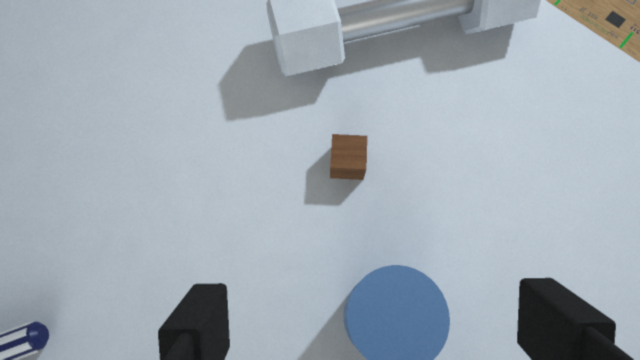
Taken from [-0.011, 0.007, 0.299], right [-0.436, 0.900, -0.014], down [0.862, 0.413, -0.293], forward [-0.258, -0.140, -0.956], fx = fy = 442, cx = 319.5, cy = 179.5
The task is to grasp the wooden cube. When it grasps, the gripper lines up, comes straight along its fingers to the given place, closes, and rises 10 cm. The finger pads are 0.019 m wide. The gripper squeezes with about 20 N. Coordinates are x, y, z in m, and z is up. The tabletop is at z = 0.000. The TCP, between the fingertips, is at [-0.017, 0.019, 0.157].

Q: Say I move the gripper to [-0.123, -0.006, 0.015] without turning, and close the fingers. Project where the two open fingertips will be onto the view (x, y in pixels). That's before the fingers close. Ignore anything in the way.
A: [315, 152] and [444, 150]

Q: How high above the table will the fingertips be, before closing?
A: 0.015 m

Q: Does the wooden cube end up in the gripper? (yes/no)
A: yes

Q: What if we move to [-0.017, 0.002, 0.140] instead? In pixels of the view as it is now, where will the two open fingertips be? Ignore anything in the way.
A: [194, 292] and [447, 288]

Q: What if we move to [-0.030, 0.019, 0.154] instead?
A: [249, 277] and [524, 273]

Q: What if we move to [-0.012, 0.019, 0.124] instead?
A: [240, 330] and [475, 326]
